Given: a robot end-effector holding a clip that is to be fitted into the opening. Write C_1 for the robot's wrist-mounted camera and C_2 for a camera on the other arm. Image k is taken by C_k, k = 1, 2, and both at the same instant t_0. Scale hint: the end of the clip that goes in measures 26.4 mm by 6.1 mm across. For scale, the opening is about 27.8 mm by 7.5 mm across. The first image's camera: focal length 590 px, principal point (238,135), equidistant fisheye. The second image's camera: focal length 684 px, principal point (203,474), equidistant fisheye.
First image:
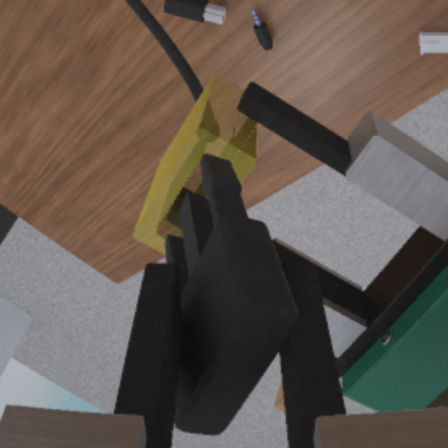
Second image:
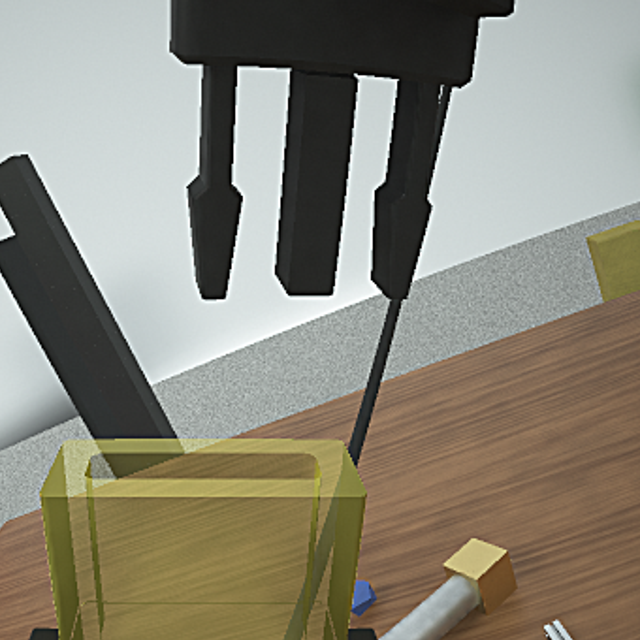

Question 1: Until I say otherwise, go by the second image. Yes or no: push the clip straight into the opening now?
No. Tilt the clip's tail end 2.8° to the left and 12.9° further from the camera, pivoting on its tip. Roll it 8.1° clockwise, as seen from its tail end. Shift the clip 11 mm to the left and 3 mm nearer to the camera. Then slide it straight in.
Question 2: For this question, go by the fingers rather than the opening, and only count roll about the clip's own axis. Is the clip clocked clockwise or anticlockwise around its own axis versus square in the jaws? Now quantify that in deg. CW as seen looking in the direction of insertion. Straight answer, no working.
clockwise, 22.7°
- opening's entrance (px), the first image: (191,200)
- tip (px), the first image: (196,203)
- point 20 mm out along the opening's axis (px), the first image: (181,243)
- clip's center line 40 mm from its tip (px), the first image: (225,344)
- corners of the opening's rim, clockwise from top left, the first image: (206,150), (233,165), (178,246), (153,232)
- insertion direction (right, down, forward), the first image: [0.04, -0.38, 0.92]
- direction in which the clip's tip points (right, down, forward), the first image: [-0.17, -0.46, 0.87]
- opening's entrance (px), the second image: (203,465)
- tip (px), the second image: (302,287)
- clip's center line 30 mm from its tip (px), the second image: (327,19)
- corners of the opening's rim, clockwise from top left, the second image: (92,452), (314,452), (323,479), (82,479)
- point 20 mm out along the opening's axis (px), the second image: (203,299)
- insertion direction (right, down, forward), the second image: [0.00, 0.90, 0.43]
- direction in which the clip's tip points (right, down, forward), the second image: [-0.03, 0.78, 0.63]
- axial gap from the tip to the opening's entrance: 21 mm
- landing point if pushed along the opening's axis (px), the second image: (294,457)
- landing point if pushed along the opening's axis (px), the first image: (205,161)
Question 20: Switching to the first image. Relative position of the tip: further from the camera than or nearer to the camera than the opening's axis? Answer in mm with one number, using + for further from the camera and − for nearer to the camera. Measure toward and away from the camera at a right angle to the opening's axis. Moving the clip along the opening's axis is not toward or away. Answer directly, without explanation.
-11
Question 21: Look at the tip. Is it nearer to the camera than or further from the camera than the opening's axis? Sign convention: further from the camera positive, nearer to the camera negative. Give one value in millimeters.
-11
